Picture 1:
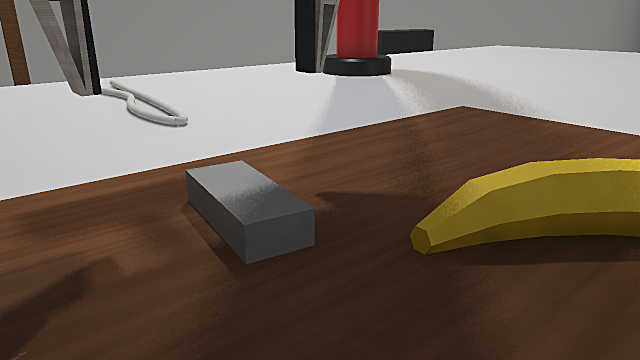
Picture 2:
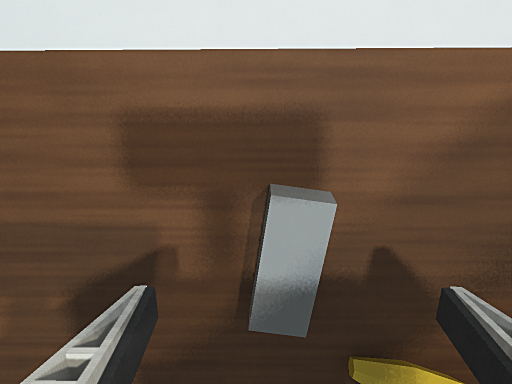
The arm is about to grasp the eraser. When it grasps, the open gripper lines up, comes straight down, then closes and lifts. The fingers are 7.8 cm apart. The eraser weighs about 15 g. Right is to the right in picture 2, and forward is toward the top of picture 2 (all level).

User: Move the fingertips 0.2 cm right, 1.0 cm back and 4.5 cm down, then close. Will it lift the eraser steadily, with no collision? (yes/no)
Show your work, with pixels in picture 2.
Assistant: Open fingertips: [193, 254] and [386, 254]
Their height above the table: 0.4 cm
Way in: clear.
The fingers overlap it by 0.9 cm from their tips.
Width at the pads: 2.5 cm
Once gripped, the pads press on it about 10° from head-on.
Weight: about 15 g
Center of mass: [288, 262], 0.3 cm horizontally from the middle of where it's gripped
The pads can hold that.
Answer: yes

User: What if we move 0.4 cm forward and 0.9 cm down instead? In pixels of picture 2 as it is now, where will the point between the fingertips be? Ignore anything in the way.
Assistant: [294, 270]

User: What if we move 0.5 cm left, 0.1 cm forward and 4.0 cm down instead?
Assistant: [273, 235]

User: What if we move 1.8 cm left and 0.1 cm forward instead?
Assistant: [233, 297]

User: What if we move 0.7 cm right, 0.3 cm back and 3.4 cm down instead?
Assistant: [305, 252]

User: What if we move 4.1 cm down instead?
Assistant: [286, 235]
